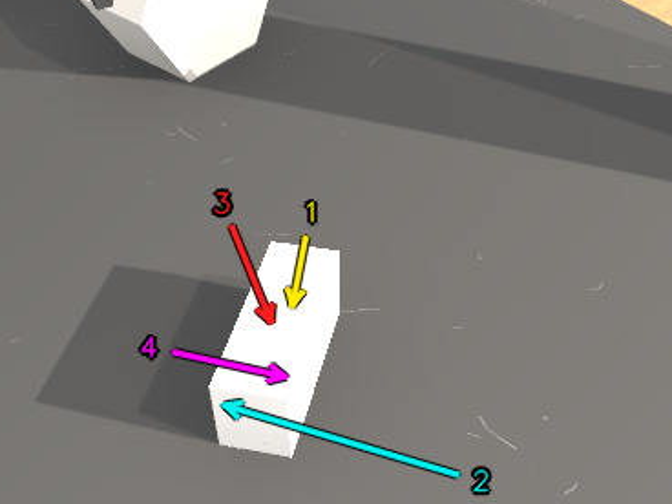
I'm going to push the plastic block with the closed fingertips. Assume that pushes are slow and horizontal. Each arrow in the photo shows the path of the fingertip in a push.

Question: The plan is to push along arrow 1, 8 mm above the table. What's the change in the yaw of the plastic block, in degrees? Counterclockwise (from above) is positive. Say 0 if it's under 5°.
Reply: 0

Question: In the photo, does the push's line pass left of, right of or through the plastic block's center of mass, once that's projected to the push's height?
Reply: Through it

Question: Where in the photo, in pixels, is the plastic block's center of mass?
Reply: (280, 344)

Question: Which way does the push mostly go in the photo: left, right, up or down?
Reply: down

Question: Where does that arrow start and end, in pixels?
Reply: From (305, 237) to (292, 305)
